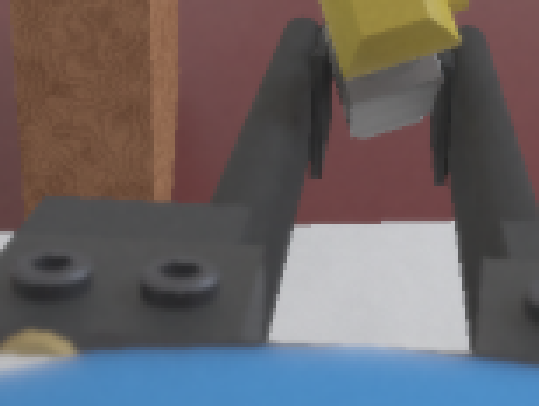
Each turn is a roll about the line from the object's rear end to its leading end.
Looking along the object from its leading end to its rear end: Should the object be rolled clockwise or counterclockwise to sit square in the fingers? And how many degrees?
counterclockwise, 20°
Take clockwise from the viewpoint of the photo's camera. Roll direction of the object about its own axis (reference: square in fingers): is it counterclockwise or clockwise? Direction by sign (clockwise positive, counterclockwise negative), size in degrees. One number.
-20
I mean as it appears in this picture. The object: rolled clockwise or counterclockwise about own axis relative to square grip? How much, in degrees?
counterclockwise, 20°
